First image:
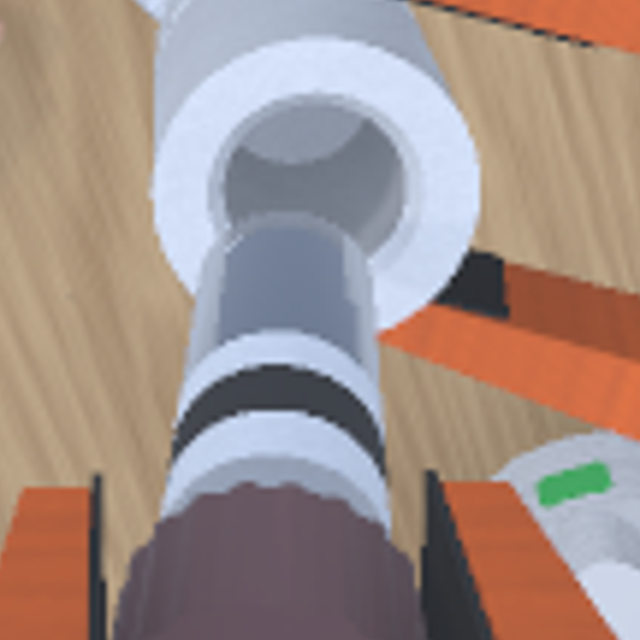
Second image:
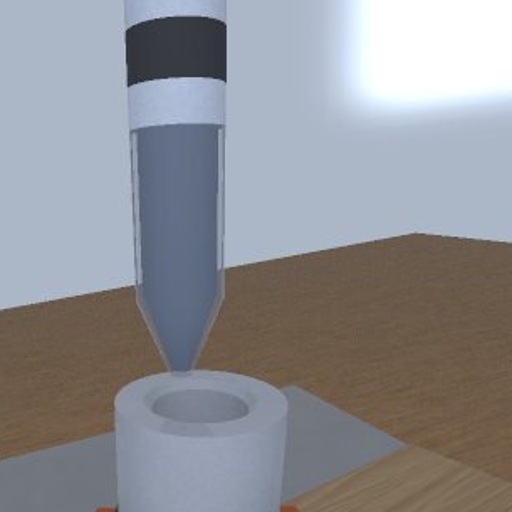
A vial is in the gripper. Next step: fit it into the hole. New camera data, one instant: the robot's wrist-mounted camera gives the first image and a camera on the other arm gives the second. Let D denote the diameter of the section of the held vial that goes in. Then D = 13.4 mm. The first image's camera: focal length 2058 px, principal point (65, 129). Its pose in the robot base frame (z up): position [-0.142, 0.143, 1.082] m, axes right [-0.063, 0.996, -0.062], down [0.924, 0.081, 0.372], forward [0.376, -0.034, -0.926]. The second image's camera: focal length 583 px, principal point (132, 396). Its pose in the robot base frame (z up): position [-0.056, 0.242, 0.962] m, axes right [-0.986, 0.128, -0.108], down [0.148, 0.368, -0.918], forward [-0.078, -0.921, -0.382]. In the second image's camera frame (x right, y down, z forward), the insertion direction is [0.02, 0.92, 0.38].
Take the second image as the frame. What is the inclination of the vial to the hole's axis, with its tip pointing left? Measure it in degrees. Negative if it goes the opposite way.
-1
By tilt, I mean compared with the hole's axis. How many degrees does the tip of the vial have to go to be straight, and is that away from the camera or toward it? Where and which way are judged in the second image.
4°, away from the camera
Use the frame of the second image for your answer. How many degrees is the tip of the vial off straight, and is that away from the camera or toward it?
4°, toward the camera
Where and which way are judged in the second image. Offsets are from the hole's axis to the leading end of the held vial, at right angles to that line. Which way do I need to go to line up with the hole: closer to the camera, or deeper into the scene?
Closer to the camera.
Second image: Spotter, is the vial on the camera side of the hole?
No
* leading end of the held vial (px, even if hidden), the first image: (287, 237)
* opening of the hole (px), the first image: (315, 195)
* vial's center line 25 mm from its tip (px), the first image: (282, 359)
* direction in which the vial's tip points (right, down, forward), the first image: [0.12, -0.30, 0.95]
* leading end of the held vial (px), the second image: (180, 374)
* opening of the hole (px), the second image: (200, 399)
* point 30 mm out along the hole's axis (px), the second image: (204, 200)
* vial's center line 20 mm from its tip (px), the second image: (178, 245)
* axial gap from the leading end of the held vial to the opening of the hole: 4 mm
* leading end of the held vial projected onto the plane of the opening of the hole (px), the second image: (180, 395)
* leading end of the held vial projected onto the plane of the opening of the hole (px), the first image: (285, 222)
